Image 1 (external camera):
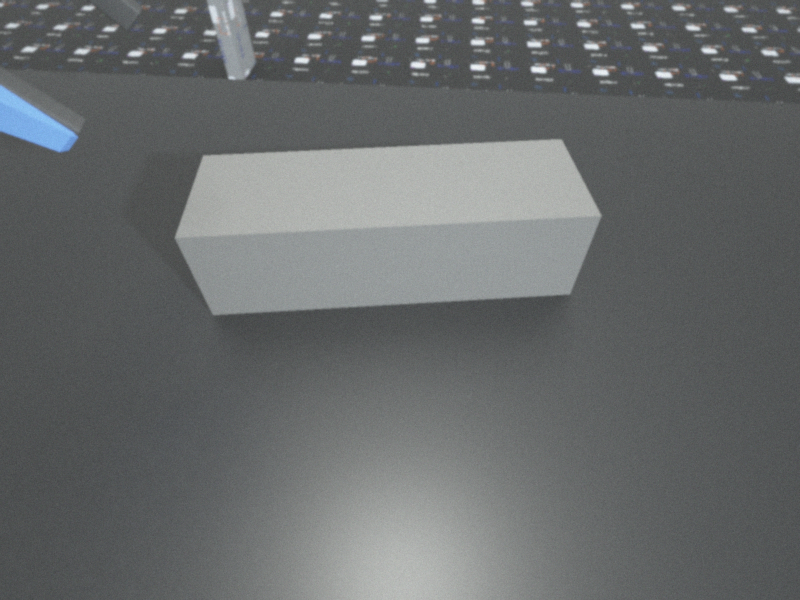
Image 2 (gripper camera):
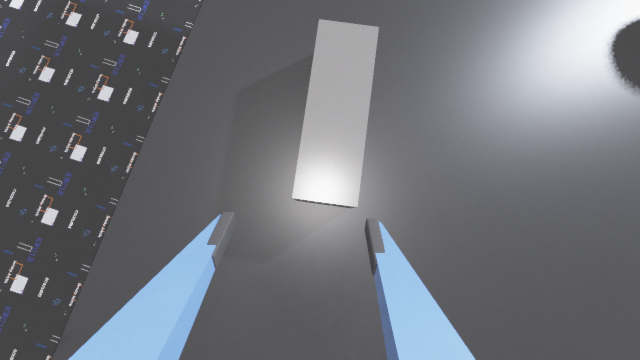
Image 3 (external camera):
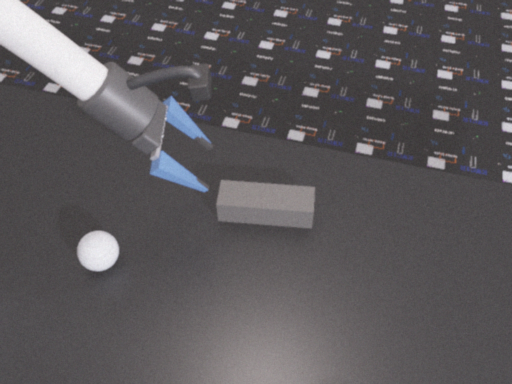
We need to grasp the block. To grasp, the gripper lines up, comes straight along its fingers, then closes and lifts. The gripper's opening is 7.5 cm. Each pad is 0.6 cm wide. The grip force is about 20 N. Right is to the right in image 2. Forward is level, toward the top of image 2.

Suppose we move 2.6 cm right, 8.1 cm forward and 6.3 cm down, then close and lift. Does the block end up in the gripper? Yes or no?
Yes

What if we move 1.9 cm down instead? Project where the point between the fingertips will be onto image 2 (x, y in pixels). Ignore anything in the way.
[302, 220]

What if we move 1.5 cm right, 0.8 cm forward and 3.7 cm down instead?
[324, 209]

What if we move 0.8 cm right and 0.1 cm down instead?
[313, 220]

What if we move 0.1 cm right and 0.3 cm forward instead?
[301, 216]

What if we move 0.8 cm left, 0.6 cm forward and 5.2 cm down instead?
[295, 212]

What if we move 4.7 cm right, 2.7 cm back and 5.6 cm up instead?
[423, 302]

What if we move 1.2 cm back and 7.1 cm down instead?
[305, 233]

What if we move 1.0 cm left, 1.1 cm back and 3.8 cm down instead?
[289, 234]
